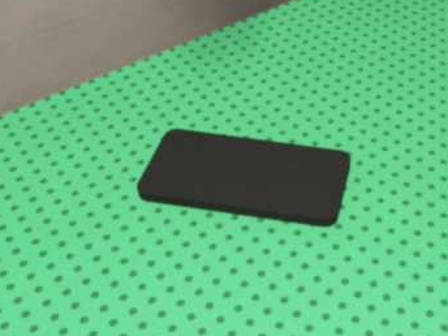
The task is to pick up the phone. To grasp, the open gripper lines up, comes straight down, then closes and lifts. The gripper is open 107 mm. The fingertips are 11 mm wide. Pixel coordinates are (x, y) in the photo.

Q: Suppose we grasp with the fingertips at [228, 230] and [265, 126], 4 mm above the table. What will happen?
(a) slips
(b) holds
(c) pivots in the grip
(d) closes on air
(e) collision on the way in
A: b
